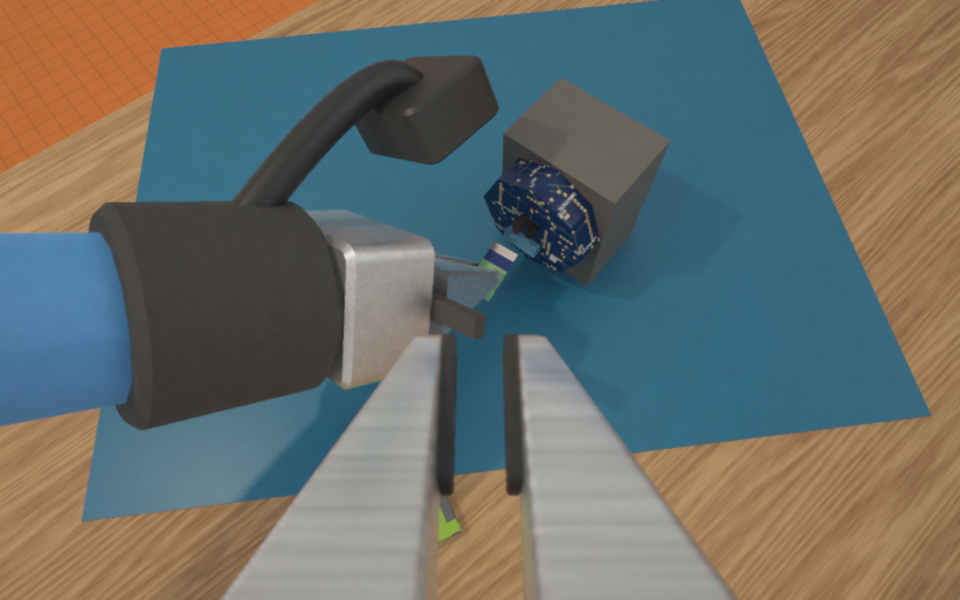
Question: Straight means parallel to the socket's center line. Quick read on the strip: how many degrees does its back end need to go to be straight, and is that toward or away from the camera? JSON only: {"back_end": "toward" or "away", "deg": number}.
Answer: {"back_end": "toward", "deg": 16}
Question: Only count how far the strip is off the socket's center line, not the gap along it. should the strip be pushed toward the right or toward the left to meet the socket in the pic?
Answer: toward the right
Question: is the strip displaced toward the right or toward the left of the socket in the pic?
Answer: toward the left
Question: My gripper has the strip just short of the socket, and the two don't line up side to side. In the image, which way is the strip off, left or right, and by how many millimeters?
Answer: Left, 4 mm
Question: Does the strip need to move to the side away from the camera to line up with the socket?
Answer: Yes
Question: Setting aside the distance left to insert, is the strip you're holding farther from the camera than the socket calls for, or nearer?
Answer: Nearer
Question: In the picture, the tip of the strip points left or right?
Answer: left
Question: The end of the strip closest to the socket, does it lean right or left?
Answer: It leans left.
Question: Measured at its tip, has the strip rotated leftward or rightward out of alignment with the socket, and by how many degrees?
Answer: Leftward, 11°
